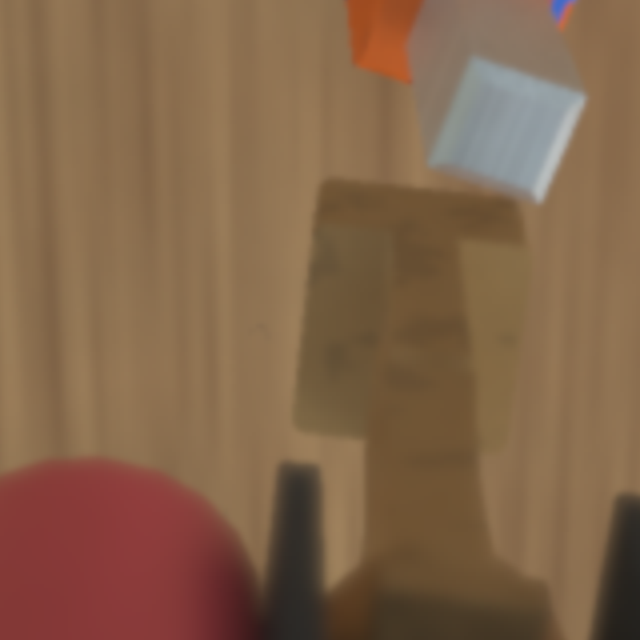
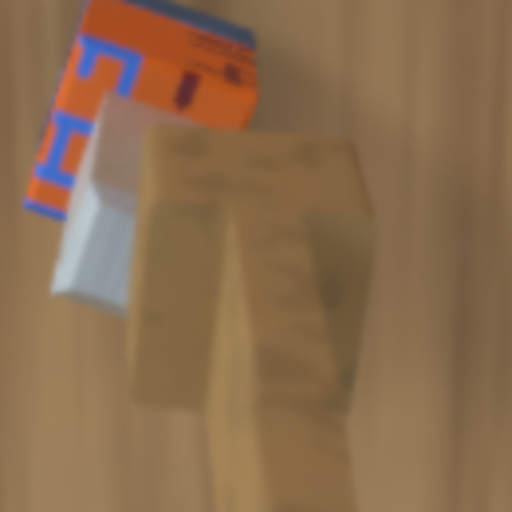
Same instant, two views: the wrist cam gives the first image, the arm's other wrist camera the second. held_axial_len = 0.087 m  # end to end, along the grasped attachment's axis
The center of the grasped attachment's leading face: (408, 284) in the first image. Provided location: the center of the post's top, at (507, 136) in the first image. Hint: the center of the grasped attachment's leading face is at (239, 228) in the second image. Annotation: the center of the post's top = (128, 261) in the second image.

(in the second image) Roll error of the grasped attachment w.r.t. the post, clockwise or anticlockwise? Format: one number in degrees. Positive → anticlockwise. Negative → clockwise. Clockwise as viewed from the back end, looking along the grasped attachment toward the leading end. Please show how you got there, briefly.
Across its leading end, its midline runs from (134, 220) to (343, 237)
Matched to the post, that would run from (140, 197) to (336, 260)
So it's rolled about 14° anticlockwise
So: 14
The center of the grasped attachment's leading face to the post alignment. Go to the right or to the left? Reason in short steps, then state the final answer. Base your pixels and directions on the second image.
Leading end at (239, 228), post at (128, 261)
Gap along the axis ≈ 13.9 mm
Pushed straight on, it lands at (236, 179)
Its miss has a component of 105.5 px to the right
Scale that way ≈ 13.35 px/mm
Offset = 105.5 / 13.35 = 7.9 mm
So: left
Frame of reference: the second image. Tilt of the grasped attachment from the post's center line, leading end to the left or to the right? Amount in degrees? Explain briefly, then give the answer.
Leading end at (239, 228)
30 mm back along its center line: (270, 432)
If it were straight, that would be at (248, 371)
The difference has a component of 24.7 px to the right
At about 17.65 px/mm, that's 24.7 / 17.65 = 1.4 mm
Its back end leans asin(1.4 / 30) = 3° that way, so its leading end points to the left
So: left, 3°
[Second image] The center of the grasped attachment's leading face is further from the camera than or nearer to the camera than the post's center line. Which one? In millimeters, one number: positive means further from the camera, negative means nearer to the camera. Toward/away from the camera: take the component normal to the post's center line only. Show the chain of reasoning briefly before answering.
The second image: leading end at (239, 228), post at (128, 261)
The first image: leading end at (408, 284), post at (507, 136)
Let g be the gap along the axis, d the offset away from the second image's camera, and s the offset to the right in the second image
s ≈ 7.9 mm
In the second image it looks -3.0 mm out along the axis: 0.28 g + 0.96 d - 0.08 s = -3.0
In the first image it looks 8.2 mm out along the axis: 0.34 g - 0.89 d - 0.3 s = 8.2
Solving: g = 14.0 mm, d = -6.5 mm
So: -6.5
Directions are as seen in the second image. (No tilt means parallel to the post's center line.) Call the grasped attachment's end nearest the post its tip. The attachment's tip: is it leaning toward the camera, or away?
toward
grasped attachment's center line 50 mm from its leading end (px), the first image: (419, 549)
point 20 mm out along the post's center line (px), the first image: (534, 232)
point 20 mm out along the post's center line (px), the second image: (120, 344)
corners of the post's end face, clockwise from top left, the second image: (99, 204), (186, 234), (156, 317), (70, 288)
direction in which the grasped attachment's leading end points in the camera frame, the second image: [-0.03, -0.51, 0.86]
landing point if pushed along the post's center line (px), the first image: (399, 215)
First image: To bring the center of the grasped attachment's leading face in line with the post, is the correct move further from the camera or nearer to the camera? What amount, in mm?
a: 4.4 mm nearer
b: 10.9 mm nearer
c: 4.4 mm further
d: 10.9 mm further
a
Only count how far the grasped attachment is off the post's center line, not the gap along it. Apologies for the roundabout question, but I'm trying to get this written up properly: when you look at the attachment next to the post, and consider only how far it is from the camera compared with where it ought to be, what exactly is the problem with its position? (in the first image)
It's too far from the camera
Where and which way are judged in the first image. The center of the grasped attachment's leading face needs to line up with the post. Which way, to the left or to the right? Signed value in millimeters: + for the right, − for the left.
9.3
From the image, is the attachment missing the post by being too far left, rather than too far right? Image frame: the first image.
Yes
